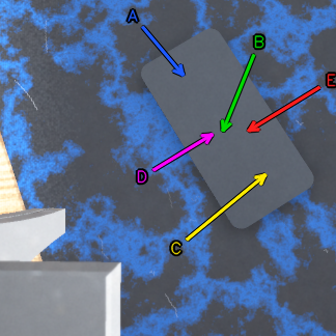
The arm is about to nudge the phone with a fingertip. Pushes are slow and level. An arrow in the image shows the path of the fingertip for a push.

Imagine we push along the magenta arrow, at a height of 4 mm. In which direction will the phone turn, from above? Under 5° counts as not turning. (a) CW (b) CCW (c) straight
c
